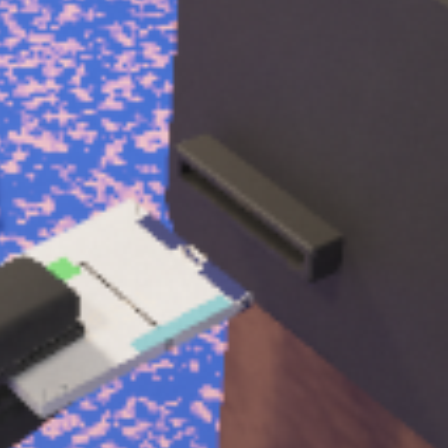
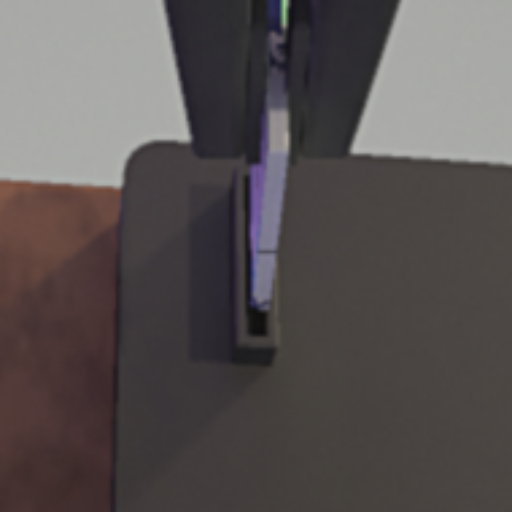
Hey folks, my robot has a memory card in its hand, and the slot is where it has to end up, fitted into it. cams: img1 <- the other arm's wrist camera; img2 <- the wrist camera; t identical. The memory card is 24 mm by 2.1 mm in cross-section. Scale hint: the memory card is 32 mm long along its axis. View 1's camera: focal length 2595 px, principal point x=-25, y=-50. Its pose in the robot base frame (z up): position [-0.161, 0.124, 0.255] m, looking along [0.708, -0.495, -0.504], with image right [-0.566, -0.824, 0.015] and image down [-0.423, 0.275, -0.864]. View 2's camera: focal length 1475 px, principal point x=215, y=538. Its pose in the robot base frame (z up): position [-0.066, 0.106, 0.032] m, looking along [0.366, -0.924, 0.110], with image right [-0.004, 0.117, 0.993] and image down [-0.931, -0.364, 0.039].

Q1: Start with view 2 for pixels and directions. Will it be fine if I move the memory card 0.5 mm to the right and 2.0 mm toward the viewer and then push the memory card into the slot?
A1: No. That move goes the wrong way. Swing the memory card's tail end 5.0° to the right, pivoting on its leading end. Move the memory card 0.5 mm to the right and 2.0 mm away from the viewer. Then guide it straight in.
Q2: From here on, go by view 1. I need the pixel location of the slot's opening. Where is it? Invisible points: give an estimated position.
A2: x=239, y=213
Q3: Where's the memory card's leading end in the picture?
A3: x=190, y=251
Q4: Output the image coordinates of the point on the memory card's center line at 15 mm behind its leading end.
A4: x=95, y=300
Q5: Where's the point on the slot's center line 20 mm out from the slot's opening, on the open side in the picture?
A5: x=115, y=265
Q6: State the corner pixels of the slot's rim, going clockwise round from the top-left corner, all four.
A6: x=180, y=158, x=304, y=253, x=302, y=272, x=179, y=176
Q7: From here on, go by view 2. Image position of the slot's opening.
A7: x=256, y=254
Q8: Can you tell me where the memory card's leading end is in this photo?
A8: x=259, y=225
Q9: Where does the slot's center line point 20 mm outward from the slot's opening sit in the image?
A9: x=279, y=164
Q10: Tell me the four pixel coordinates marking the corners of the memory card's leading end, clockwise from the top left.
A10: x=249, y=146, x=266, y=146, x=269, y=308, x=252, y=308
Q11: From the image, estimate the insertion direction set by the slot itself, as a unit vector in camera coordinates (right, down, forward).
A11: [-0.12, 0.36, 0.92]
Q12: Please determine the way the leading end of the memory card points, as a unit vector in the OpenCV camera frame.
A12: [-0.03, 0.37, 0.93]
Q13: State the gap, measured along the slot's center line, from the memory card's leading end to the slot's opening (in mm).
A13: 9.4 mm
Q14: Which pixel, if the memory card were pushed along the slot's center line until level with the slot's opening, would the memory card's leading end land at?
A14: x=249, y=265
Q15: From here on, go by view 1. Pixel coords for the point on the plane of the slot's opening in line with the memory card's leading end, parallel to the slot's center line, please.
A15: x=248, y=226
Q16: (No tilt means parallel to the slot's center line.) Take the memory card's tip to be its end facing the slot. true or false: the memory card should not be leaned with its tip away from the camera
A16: false
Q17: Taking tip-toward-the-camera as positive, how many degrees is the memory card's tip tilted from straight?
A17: 3.6 degrees
